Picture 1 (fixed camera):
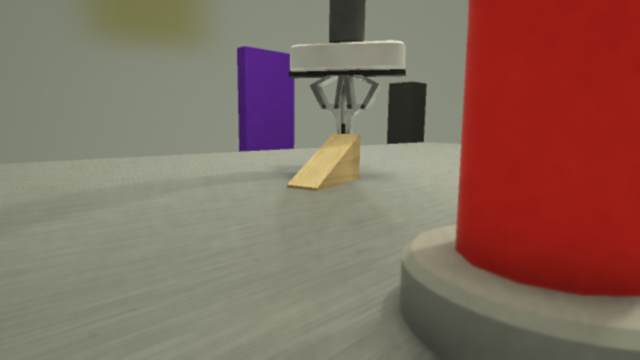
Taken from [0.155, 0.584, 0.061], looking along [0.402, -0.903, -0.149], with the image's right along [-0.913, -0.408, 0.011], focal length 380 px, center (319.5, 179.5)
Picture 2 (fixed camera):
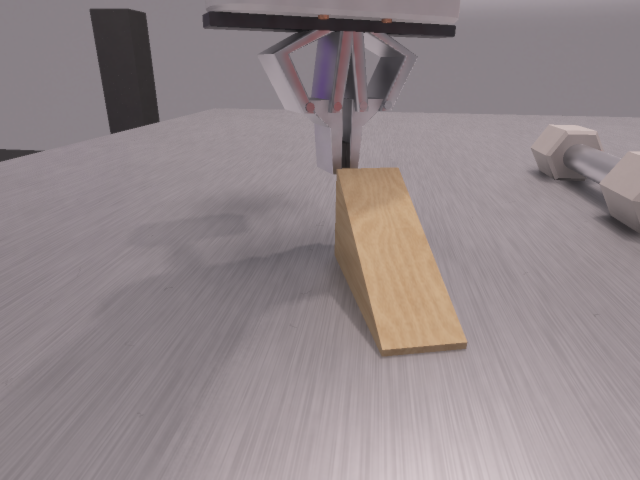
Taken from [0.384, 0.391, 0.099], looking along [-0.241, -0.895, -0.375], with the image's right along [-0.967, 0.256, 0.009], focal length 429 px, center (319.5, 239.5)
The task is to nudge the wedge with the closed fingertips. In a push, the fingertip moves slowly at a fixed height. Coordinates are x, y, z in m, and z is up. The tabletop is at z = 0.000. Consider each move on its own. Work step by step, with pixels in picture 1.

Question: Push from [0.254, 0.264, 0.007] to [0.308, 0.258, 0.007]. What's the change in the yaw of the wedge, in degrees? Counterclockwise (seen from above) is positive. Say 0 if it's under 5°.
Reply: Center of mass: [332, 165]
Path: [364, 184] to [312, 179]
Looking along the push, its line passes 0.045 m left of the center of mass.
Pushing on the left turns it clockwise.
Answer: -25

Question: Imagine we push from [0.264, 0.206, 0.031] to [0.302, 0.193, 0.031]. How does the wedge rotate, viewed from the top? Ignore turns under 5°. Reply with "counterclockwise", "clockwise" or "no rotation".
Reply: Center of mass: [332, 165]
Path: [372, 153] to [342, 150]
Looking along the push, its line passes 0.020 m right of the center of mass.
Pushing on the right turns it counterclockwise.
Answer: counterclockwise

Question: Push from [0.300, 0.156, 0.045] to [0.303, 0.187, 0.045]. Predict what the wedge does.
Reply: Center of mass: [332, 165]
Path: [355, 137] to [344, 138]
The line of the push goes through the center of mass.
That leaves almost no lever to turn it.
Answer: It slides along with almost no turn.
